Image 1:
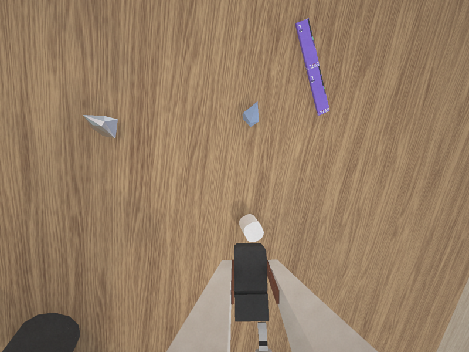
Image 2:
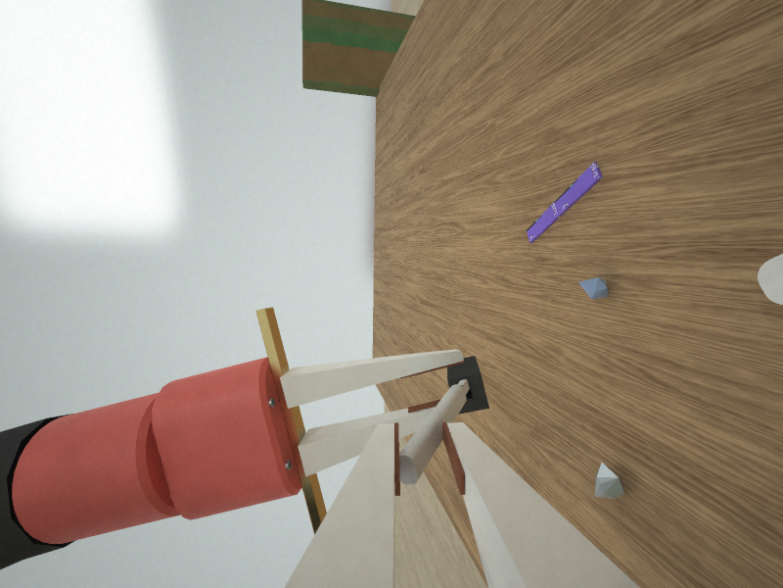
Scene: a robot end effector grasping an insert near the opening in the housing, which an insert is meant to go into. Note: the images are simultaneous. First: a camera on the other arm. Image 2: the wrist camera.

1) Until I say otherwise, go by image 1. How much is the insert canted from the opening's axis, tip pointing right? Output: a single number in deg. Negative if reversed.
-2

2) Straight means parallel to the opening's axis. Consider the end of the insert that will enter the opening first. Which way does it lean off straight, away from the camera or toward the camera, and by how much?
Away from the camera, 16°

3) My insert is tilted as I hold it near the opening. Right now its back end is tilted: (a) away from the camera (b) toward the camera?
b

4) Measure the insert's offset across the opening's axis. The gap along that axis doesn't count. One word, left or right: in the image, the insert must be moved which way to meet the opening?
left

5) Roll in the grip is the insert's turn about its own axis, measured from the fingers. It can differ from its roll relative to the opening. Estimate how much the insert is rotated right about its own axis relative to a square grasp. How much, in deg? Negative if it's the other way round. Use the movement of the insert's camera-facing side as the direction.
-16

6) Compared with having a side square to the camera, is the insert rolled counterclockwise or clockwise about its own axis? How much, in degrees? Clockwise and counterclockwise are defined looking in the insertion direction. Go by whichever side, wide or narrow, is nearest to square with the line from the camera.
Hard to tell from this view: somewhere between 30 deg clockwise and 25 deg counterclockwise. A closer look or another angle would help.
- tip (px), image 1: x=261, y=322
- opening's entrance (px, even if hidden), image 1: x=250, y=314
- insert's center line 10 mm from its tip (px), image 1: x=263, y=343
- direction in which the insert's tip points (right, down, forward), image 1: [-0.02, -0.92, 0.40]
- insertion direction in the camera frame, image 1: [-0.02, -0.99, 0.13]
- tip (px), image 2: x=465, y=384
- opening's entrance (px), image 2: x=468, y=393
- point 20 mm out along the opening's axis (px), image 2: x=470, y=408
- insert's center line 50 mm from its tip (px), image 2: x=433, y=430
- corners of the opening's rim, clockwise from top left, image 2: x=463, y=389, x=470, y=388, x=473, y=398, x=465, y=399
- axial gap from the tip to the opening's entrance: 4.2 mm
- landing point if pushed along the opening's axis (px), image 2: x=464, y=381
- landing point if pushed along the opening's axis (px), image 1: x=261, y=314

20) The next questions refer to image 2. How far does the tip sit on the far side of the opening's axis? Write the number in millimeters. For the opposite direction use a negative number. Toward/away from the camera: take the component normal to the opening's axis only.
-6.2
